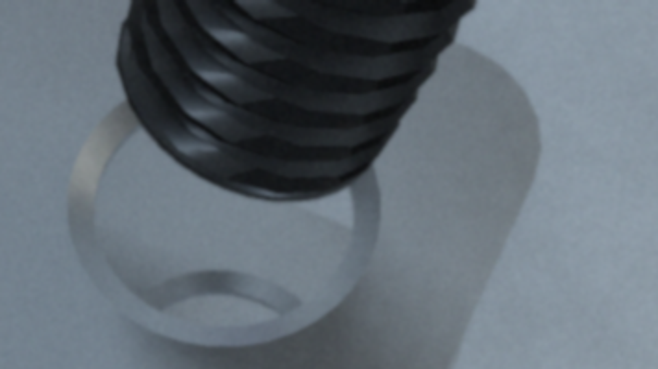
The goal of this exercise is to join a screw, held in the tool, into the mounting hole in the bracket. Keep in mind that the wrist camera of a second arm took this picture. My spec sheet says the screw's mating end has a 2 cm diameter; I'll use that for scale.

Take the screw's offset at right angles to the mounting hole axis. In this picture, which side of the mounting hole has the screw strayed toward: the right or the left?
It has strayed toward the right.
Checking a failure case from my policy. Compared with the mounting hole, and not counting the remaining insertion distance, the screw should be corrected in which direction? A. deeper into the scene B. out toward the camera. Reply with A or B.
B
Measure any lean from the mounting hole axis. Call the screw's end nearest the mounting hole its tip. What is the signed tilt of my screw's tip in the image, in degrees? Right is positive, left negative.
-16°
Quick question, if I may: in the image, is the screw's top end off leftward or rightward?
It is off 16° rightward.
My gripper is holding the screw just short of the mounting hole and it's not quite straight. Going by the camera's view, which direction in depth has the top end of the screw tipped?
Away from the camera
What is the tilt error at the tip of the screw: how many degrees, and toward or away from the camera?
9° toward the camera
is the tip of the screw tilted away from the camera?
no
